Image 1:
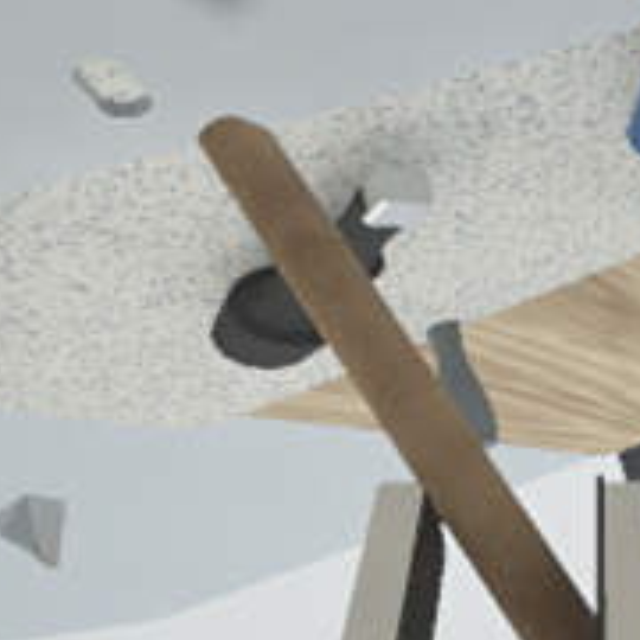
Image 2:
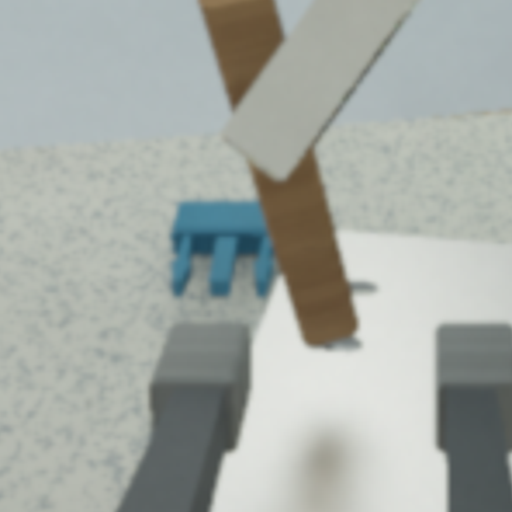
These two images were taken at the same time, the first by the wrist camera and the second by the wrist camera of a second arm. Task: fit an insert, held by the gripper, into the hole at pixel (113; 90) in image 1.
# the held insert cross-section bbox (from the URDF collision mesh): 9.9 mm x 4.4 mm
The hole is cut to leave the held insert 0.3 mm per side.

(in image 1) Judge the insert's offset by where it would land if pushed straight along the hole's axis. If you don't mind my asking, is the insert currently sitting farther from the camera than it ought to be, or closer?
closer

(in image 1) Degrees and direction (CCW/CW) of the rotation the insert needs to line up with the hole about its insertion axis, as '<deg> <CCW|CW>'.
18 CW

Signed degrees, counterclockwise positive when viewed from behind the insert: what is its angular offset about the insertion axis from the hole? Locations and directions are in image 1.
+18

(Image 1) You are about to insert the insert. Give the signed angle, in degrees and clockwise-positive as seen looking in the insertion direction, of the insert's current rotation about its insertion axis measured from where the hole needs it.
-18°

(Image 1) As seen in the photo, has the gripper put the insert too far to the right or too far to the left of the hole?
It has put it too far to the right.

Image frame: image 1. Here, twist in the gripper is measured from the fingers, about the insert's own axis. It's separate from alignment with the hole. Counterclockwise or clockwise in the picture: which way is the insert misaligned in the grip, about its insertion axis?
counterclockwise

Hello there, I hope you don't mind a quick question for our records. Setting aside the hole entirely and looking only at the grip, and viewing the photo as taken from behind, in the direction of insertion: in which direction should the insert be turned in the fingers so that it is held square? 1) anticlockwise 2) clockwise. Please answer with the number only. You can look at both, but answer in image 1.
2

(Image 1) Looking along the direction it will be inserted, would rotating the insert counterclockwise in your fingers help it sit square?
No

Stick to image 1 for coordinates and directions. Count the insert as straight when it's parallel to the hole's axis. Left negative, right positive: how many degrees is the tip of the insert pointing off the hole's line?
-20°

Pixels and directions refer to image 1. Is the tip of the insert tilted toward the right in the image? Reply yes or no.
no

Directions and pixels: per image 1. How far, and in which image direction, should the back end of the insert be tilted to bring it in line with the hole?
20° to the left
